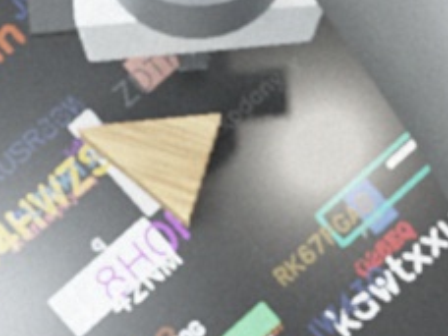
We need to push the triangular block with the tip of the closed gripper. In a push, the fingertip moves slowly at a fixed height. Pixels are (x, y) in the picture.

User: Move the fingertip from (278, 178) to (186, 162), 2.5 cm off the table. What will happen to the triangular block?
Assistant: It slides along with almost no turn.
